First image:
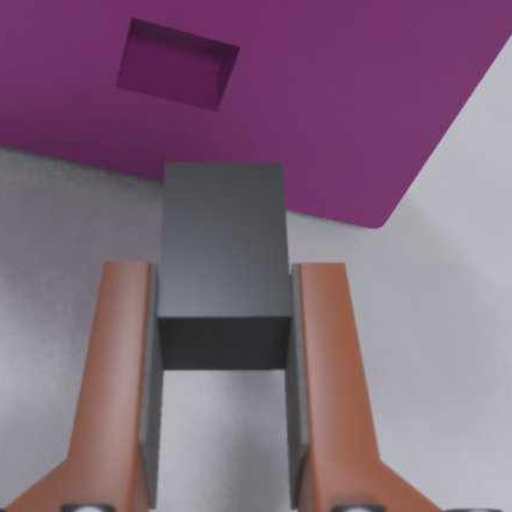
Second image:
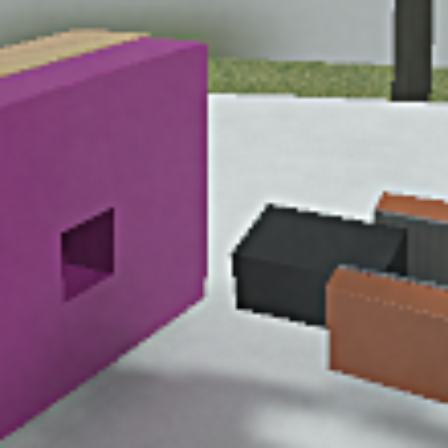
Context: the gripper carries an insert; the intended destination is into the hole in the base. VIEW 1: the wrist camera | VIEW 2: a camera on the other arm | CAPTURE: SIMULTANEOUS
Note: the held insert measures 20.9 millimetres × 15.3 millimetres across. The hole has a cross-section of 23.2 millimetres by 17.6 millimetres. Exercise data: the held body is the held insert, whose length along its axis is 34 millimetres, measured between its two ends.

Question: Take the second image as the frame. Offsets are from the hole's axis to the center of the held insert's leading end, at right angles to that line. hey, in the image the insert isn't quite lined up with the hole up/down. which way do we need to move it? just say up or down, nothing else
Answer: down
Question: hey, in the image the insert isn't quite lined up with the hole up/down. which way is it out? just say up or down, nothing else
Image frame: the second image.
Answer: up
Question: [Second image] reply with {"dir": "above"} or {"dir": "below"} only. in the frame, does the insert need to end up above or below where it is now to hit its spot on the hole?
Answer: {"dir": "below"}
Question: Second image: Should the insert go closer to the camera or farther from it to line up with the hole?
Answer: Closer
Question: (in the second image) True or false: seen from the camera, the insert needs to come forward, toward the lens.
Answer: True
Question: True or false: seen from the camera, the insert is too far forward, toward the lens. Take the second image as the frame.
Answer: False
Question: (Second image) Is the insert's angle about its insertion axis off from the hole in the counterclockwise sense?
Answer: Yes.
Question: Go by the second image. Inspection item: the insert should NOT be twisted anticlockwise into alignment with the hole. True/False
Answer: True
